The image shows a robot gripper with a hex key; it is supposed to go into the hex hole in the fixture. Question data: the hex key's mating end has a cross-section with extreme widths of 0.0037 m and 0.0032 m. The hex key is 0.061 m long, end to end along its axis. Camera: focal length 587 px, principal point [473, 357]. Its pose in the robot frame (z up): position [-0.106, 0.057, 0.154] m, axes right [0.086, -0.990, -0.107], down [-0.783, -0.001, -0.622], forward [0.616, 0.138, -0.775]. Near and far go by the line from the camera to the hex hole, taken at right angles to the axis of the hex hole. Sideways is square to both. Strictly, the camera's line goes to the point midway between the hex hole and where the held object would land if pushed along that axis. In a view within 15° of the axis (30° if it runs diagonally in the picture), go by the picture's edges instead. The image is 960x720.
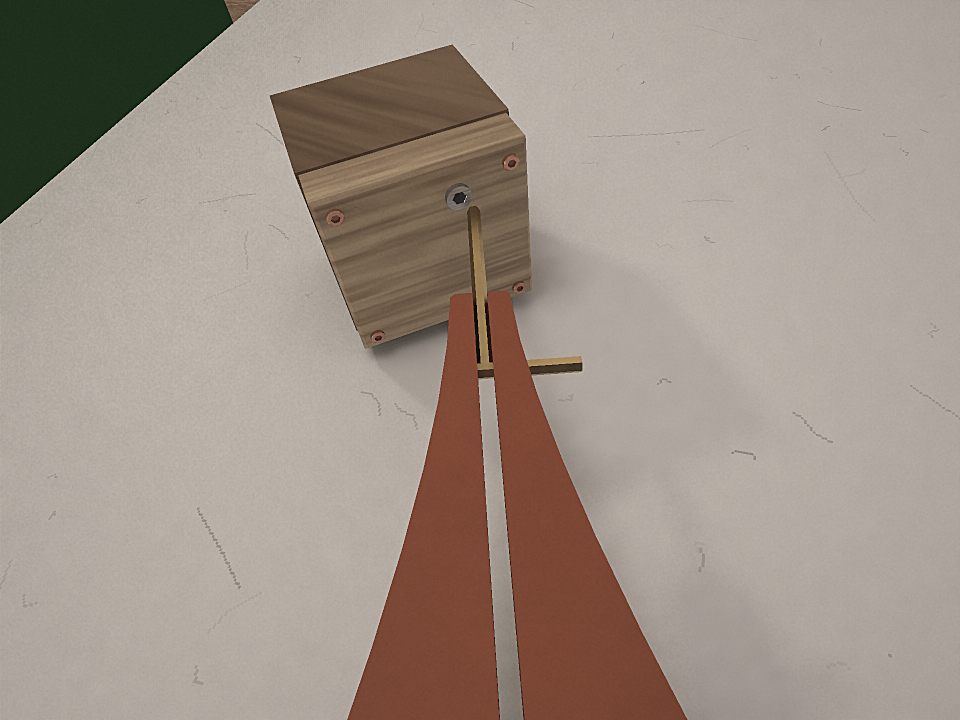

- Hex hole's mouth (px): [459, 198]
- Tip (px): [473, 210]
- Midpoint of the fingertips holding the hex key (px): [480, 299]
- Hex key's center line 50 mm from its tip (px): [483, 339]
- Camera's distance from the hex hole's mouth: 17.1 cm
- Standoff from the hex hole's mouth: 2.8 mm
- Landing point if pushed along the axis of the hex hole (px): [470, 205]
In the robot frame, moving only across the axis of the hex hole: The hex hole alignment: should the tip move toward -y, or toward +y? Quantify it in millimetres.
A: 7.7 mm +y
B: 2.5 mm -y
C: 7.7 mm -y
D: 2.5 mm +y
D
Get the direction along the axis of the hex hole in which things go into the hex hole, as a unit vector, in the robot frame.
[0.90, 0.43, 0.00]
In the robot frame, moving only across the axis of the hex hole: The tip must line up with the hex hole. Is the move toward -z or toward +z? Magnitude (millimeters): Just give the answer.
+z, 3.3 mm
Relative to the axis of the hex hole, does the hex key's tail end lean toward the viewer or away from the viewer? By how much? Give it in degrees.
Toward, 8 degrees
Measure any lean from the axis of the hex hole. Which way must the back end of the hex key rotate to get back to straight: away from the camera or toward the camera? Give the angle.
Away from the camera, 8°
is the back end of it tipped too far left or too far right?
left
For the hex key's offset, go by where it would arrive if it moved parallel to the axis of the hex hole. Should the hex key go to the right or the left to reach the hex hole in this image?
The left
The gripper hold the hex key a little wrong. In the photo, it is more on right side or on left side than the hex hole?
Right side
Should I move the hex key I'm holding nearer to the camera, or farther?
I should move it nearer.
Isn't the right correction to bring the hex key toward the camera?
Yes
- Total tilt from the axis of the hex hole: 18 degrees
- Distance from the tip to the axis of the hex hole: 4.3 mm
